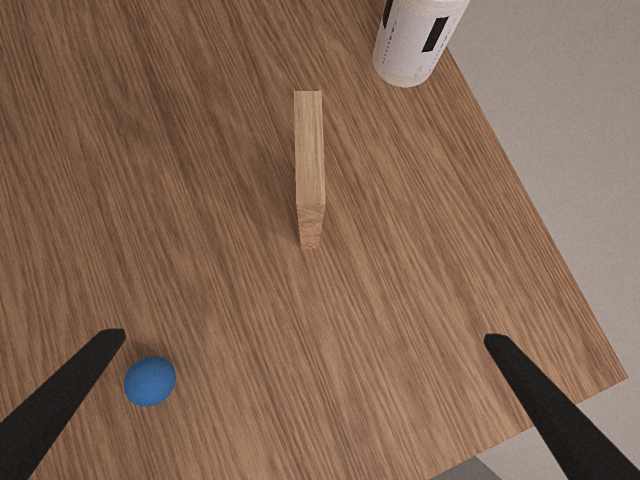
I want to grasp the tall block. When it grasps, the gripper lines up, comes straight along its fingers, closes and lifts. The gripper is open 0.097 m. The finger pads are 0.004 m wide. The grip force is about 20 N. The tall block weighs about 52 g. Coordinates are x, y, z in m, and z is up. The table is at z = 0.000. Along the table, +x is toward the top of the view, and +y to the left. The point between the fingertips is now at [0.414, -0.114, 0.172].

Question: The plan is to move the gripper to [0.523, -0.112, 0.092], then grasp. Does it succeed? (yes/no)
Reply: yes

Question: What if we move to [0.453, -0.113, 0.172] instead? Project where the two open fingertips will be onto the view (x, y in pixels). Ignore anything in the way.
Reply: [137, 192] and [471, 200]

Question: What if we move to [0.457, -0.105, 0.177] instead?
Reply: [101, 174] and [451, 183]

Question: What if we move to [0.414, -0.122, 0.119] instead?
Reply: [210, 323] and [442, 326]

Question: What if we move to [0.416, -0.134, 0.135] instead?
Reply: [231, 318] and [488, 322]

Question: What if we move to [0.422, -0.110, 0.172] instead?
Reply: [113, 304] and [468, 309]

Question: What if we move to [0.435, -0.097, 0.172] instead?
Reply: [72, 254] and [420, 261]

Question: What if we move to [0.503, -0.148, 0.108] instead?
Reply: [280, 136] and [473, 142]
